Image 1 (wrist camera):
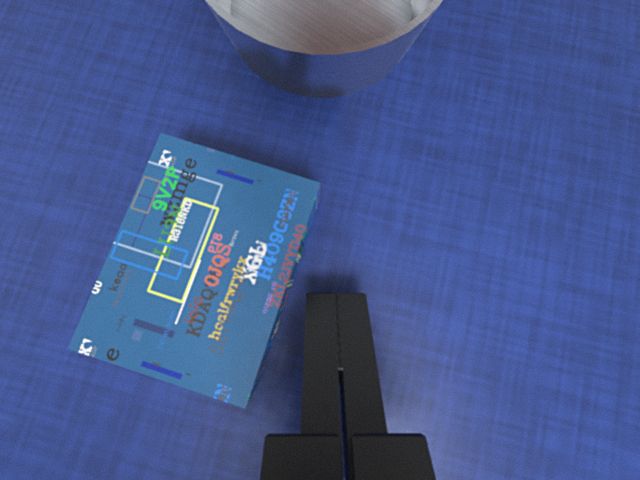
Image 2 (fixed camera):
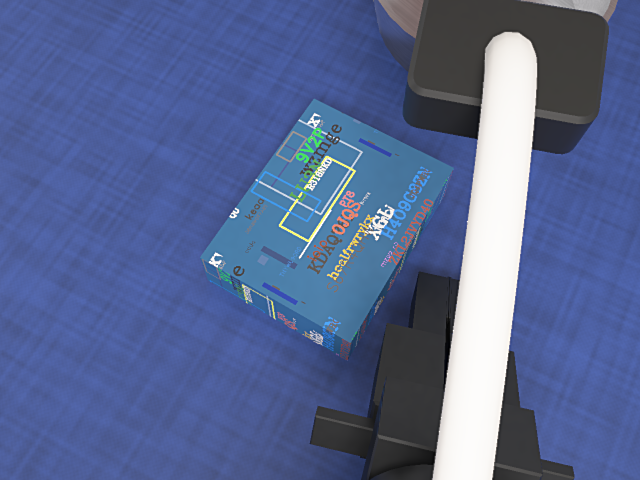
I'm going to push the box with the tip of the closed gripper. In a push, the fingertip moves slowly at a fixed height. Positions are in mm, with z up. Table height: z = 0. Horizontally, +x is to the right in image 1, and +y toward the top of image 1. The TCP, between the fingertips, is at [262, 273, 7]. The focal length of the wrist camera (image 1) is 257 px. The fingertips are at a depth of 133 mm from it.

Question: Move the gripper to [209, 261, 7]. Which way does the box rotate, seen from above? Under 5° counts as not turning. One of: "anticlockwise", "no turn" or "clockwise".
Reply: clockwise
